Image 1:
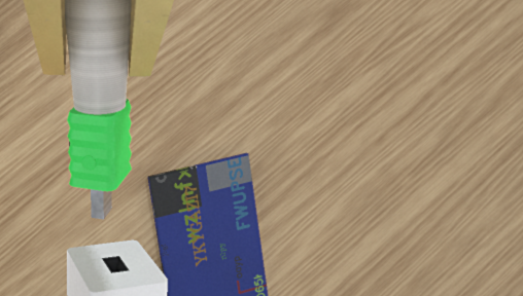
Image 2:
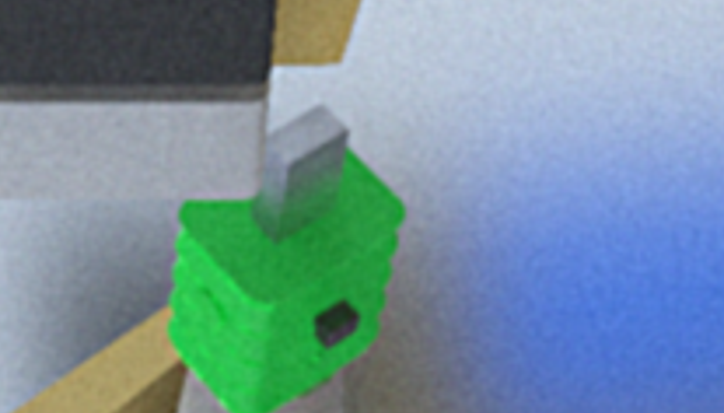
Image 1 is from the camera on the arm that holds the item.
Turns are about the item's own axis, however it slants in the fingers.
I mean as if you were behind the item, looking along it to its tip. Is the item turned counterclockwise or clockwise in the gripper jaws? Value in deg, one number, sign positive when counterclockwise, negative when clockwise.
-20
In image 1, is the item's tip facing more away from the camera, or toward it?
Away
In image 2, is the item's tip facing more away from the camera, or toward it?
Toward
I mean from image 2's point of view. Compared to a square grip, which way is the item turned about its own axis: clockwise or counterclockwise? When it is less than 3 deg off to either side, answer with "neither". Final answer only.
Counterclockwise
